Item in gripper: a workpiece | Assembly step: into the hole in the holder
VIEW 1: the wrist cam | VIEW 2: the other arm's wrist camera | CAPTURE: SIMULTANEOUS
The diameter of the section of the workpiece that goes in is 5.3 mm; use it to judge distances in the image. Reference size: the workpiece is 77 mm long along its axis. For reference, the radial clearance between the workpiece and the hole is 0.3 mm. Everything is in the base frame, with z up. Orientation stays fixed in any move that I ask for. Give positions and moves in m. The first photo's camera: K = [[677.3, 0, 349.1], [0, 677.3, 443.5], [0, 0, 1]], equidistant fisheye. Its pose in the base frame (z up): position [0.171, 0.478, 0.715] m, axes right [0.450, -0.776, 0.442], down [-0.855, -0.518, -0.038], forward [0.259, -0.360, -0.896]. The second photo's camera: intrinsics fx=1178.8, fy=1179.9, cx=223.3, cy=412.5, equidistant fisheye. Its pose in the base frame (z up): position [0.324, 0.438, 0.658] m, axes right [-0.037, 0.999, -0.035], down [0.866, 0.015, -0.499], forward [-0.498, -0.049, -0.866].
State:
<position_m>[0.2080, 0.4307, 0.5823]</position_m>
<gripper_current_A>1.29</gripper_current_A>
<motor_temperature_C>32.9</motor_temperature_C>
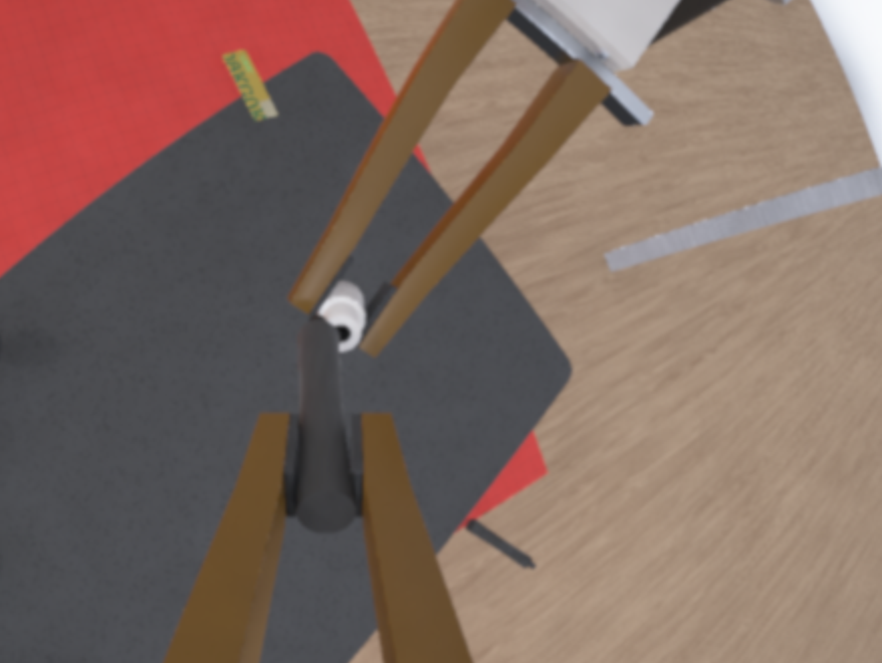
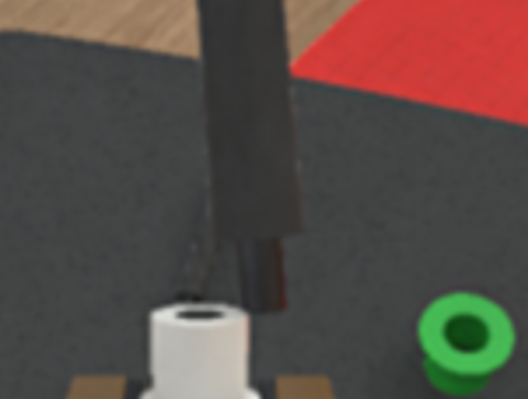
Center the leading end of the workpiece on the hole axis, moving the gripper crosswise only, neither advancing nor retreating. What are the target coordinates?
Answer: [0.2089, 0.4233, 0.5832]

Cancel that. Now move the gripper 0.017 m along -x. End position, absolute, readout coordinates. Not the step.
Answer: [0.1910, 0.4307, 0.5823]

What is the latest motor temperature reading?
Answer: 32.9 C
